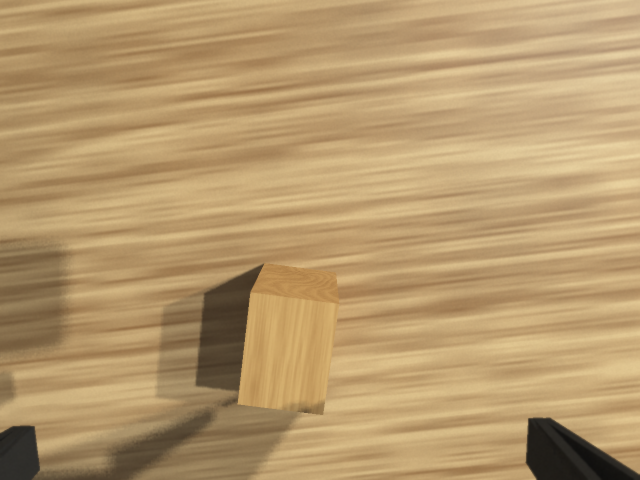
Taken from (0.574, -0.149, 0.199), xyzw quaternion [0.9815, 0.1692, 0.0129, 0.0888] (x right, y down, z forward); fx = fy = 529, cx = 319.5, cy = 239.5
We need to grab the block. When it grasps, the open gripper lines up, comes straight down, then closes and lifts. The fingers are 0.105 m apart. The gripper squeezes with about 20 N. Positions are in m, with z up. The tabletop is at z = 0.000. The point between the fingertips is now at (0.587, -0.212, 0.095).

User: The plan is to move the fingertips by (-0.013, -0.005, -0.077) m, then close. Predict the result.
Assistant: It's held firmly, and lifts cleanly.
